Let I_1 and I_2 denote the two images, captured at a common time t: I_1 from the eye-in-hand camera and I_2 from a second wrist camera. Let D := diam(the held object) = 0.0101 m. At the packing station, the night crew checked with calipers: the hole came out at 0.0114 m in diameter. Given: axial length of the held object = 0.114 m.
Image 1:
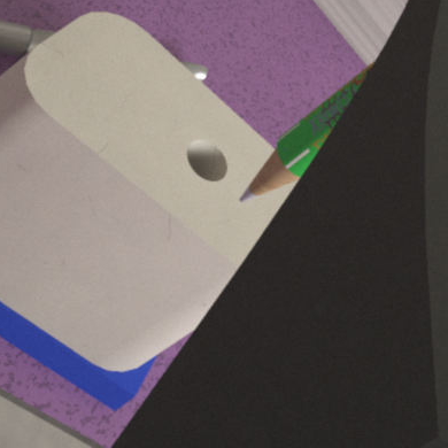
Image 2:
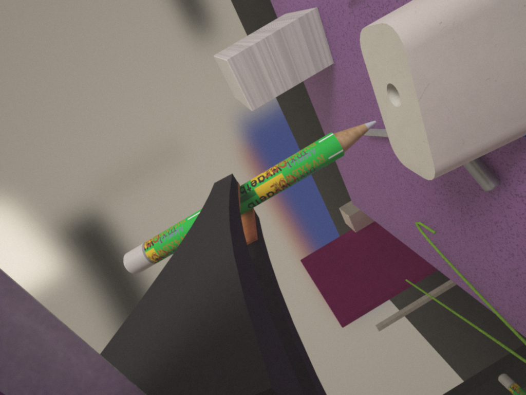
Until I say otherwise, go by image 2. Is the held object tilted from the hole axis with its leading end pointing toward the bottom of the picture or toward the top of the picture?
up

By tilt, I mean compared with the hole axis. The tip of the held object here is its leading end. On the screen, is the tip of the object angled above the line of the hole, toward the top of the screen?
Yes

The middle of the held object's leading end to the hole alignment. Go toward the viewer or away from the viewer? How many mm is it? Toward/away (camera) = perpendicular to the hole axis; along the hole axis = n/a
away, 26.8 mm

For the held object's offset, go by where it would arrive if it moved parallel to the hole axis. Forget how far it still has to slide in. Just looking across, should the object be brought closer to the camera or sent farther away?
farther away

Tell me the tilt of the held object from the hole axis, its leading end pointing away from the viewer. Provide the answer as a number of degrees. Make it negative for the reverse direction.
-1
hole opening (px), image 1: (207, 160)
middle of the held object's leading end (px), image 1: (241, 200)
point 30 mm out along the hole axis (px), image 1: (300, 93)
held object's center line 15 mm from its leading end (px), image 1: (294, 158)
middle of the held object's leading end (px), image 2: (375, 121)
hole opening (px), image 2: (393, 95)
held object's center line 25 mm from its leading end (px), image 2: (316, 156)
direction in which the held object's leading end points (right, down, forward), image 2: [0.86, -0.49, -0.13]
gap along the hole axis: 20.6 mm
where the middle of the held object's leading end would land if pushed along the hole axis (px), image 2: (428, 94)
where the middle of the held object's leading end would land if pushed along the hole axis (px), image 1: (168, 251)

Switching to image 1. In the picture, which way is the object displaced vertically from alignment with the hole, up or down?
Down

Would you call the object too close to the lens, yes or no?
Yes

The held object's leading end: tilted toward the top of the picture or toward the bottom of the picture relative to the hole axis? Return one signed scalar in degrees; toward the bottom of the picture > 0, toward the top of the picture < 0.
3
